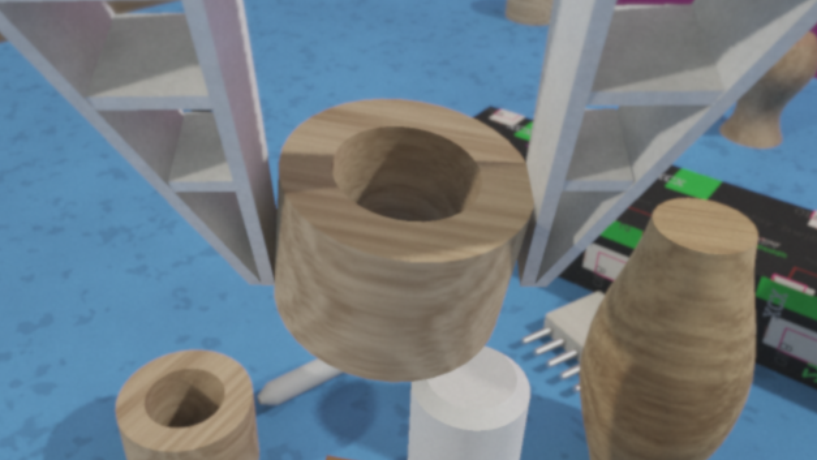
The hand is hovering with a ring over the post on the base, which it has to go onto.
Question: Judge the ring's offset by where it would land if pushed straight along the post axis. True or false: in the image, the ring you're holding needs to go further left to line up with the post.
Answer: False
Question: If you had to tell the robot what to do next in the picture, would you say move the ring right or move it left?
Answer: I'd say move it right.
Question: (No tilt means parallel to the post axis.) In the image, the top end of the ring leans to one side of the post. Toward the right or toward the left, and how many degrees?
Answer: Toward the right, 7°
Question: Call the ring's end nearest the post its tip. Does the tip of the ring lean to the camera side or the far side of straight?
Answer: It leans to the far side, by 7°.
